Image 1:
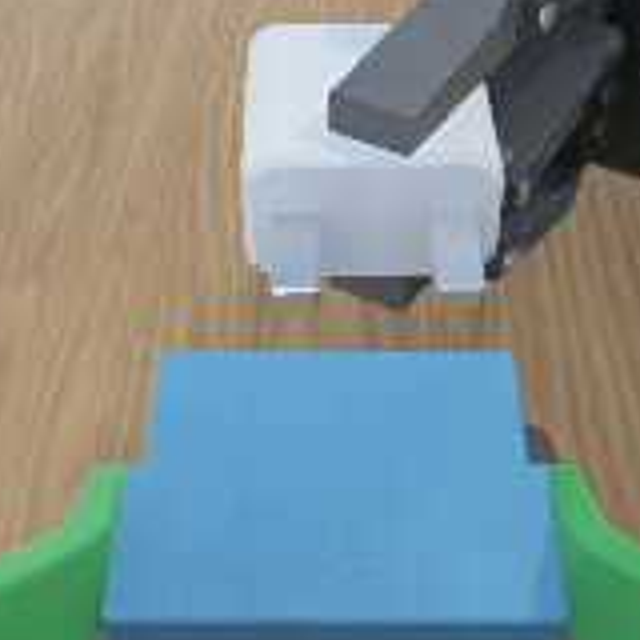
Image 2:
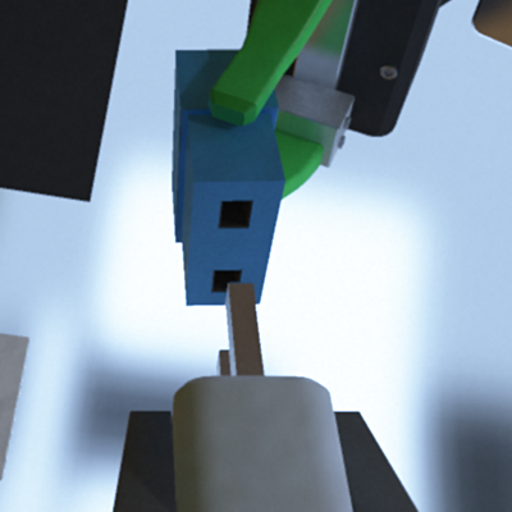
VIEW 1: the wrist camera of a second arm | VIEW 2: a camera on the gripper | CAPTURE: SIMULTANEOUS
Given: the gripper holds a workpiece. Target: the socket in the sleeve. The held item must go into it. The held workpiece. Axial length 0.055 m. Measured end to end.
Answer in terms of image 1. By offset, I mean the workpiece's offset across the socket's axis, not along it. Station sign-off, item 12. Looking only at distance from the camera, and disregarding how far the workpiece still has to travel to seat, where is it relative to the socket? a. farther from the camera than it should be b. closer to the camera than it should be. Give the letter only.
a
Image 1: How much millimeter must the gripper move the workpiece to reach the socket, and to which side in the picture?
6 mm to the left
